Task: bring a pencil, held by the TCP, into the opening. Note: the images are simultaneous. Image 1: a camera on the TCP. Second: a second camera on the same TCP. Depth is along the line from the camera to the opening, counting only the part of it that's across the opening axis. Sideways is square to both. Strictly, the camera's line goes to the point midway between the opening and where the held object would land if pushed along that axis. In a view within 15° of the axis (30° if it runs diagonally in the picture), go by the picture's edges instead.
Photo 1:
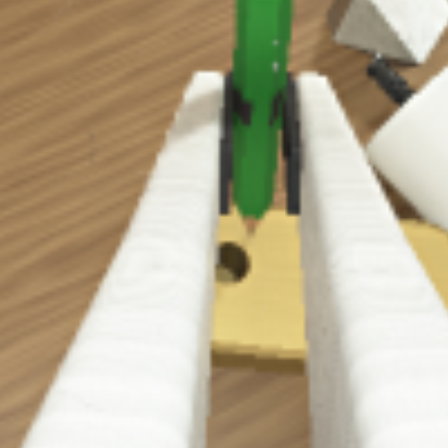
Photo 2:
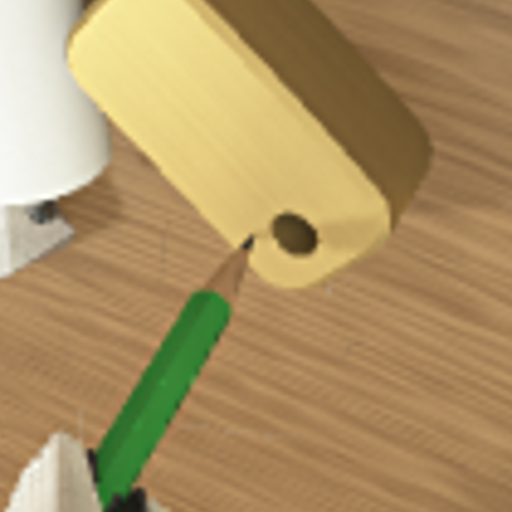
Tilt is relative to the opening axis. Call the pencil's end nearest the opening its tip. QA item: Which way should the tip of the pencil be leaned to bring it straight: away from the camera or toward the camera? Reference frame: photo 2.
The tip should be leaned 7° away from the camera.

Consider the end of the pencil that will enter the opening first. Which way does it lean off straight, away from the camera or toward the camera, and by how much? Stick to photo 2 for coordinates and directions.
Toward the camera, 7°

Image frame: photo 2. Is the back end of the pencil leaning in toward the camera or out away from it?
away

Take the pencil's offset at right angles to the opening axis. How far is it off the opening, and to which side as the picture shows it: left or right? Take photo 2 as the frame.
5.2 mm to the left

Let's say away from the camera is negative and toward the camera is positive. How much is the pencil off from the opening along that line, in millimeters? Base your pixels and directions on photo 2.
-5.4 mm

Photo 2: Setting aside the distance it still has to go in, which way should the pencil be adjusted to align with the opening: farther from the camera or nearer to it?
Nearer

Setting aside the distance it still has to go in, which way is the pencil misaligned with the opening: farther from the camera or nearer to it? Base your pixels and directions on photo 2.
Farther

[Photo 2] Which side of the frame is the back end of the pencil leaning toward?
Right

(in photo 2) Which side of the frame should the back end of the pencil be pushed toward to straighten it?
Left
